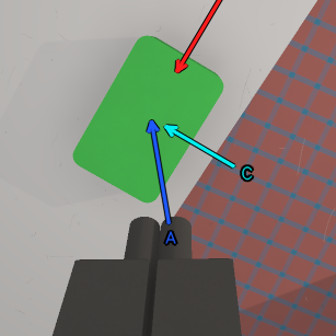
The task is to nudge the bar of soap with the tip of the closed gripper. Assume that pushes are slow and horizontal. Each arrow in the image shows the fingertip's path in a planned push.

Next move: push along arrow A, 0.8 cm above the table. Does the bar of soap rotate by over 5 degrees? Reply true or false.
true
